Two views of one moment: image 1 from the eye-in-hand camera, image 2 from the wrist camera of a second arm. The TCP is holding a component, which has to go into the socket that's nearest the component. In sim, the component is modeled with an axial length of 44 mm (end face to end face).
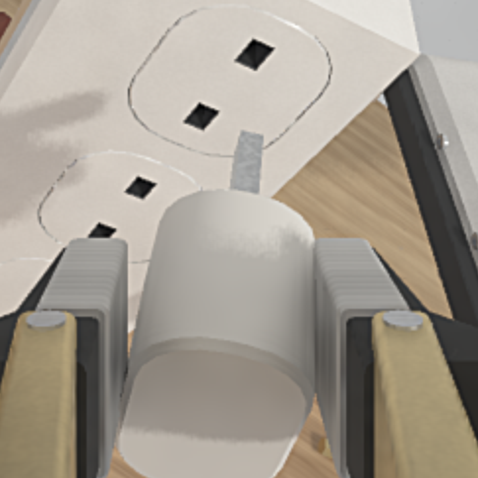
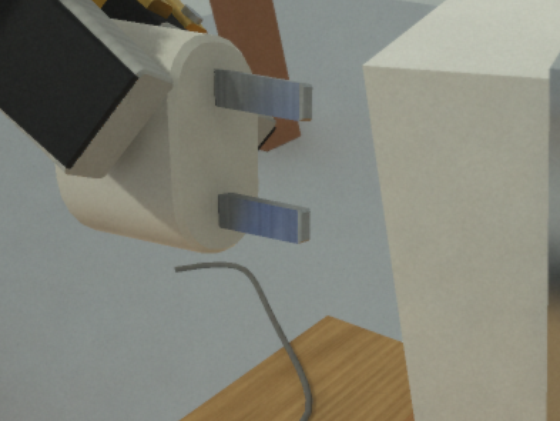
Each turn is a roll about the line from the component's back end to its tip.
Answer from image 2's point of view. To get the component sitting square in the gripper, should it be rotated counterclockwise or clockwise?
Clockwise
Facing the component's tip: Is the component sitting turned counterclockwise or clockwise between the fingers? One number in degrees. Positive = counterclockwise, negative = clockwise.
+10.9
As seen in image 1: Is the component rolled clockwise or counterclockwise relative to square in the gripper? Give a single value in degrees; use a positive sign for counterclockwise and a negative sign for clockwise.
-10.9
